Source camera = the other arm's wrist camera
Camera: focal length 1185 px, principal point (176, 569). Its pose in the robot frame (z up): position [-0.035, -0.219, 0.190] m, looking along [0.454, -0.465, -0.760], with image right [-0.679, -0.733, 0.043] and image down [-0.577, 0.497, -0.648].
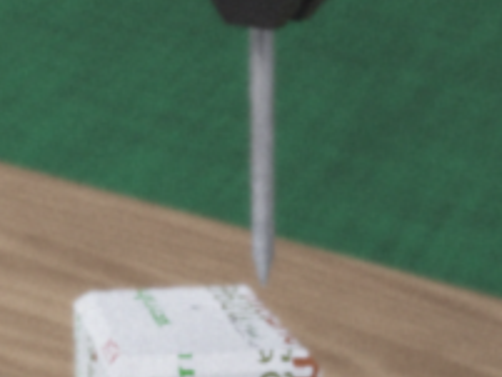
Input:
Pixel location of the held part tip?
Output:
(263, 287)
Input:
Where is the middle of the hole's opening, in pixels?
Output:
(205, 306)
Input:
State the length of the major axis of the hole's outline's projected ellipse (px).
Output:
26
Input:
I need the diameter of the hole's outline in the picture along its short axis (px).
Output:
8
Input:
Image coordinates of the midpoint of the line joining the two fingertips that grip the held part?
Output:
(269, 21)
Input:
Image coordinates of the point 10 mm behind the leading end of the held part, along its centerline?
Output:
(262, 172)
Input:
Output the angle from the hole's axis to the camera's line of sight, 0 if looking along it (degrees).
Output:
73
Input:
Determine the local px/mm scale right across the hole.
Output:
11.1
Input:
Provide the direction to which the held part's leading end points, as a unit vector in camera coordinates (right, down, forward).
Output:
[0.05, 0.87, 0.49]
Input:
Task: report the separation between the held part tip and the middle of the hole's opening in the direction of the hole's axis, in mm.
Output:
1.5
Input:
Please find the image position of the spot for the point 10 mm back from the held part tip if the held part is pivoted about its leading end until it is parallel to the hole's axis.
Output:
(270, 172)
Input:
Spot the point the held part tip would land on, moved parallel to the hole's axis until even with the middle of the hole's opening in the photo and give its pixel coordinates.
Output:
(262, 303)
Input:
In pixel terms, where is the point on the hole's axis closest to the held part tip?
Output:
(205, 290)
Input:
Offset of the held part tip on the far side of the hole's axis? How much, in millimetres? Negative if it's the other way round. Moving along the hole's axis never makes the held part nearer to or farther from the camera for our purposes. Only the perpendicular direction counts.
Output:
1.6
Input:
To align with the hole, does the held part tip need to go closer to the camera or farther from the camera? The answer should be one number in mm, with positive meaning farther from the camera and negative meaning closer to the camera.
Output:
-1.6
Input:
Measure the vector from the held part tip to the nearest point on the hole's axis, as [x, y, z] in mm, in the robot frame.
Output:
[2.7, 4.7, 0.3]
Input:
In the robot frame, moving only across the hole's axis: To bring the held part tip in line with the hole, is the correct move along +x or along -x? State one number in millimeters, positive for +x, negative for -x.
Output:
2.7
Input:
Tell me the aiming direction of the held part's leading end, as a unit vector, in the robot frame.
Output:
[-0.31, 0.17, -0.93]
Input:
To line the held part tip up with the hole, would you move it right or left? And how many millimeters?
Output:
5.2 mm left
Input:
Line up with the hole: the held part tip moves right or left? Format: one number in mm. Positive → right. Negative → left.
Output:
-5.2
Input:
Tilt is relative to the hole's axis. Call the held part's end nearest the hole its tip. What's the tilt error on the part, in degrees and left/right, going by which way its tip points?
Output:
4° right
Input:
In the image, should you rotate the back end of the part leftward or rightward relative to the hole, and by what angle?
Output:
Rightward, 4°
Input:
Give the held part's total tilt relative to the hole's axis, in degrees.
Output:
4
